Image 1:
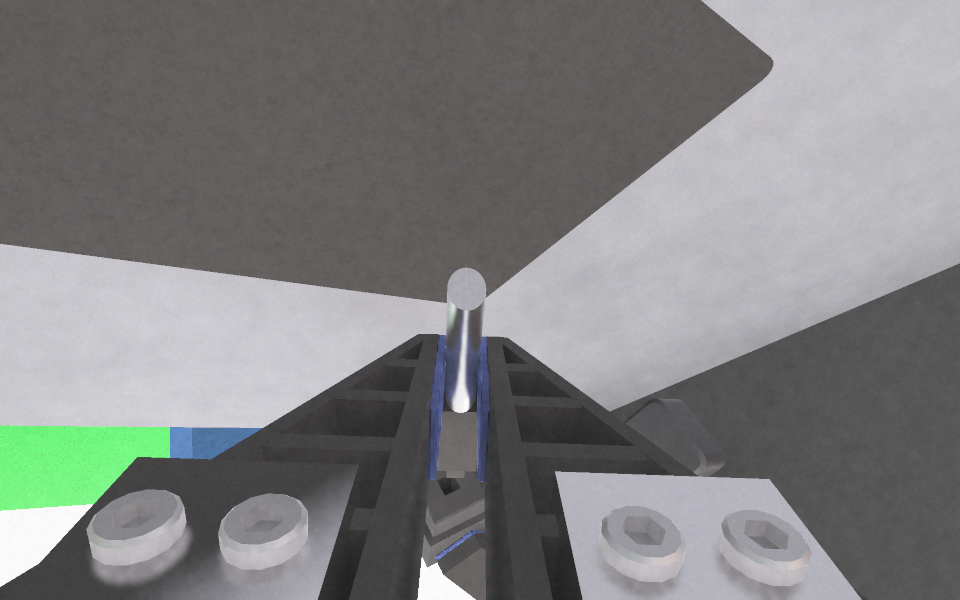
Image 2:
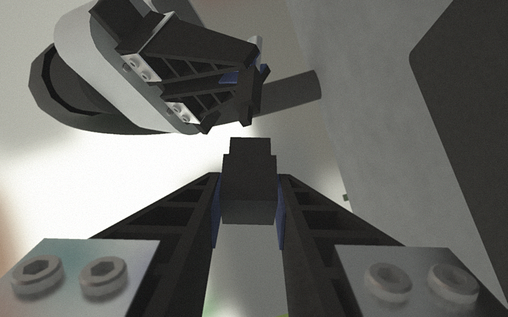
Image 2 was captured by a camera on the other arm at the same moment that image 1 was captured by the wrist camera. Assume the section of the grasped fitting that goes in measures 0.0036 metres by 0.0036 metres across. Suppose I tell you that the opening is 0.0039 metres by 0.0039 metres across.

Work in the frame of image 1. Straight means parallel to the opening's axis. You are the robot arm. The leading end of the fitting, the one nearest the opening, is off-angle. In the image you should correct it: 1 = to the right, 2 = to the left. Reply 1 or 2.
2

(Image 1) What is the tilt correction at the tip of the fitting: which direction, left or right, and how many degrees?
Left, 3°

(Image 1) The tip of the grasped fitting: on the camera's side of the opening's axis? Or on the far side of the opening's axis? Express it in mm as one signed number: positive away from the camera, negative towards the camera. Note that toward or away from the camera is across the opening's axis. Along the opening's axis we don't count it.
-1.9

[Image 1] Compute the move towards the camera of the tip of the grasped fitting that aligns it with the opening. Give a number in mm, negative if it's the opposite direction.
-1.9

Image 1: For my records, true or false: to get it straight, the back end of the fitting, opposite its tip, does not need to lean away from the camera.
True

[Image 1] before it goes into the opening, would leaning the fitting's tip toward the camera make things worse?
yes

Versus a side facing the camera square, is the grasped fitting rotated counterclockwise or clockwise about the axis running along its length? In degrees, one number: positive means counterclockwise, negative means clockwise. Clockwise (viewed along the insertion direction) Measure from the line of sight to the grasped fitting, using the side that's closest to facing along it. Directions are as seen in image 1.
3

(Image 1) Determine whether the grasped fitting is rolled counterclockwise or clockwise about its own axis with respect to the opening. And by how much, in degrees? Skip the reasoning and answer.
28° clockwise

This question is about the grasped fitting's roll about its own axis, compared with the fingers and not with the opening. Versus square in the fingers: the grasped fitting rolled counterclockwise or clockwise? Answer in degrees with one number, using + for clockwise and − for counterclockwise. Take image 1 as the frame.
-2

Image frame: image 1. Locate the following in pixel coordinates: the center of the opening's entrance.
[448, 484]

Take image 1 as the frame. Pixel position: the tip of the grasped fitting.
[455, 470]

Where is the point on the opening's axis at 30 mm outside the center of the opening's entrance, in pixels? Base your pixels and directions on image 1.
[459, 417]

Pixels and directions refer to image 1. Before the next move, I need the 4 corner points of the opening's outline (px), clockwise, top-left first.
[437, 480], [452, 473], [460, 488], [444, 495]

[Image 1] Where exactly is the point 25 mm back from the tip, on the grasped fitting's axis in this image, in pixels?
[459, 403]

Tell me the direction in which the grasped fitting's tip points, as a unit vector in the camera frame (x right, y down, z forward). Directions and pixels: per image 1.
[-0.06, 0.67, 0.74]

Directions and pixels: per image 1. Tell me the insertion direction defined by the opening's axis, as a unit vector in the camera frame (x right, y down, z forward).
[-0.11, 0.65, 0.76]

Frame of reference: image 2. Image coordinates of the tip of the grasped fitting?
[245, 123]

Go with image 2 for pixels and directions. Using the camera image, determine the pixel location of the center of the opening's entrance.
[250, 148]

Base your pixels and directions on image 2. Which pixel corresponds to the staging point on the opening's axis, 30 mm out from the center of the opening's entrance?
[251, 89]

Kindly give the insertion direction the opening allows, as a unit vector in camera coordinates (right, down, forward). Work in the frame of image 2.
[-0.02, 0.81, -0.59]

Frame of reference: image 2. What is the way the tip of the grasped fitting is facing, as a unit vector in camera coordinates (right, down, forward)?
[-0.07, 0.79, -0.61]

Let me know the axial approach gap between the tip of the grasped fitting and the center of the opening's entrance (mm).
12.0

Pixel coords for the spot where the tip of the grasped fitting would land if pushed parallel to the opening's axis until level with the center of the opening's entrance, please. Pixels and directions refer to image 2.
[243, 149]

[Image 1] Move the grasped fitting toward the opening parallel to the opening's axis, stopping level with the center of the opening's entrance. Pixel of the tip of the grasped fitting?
[451, 493]
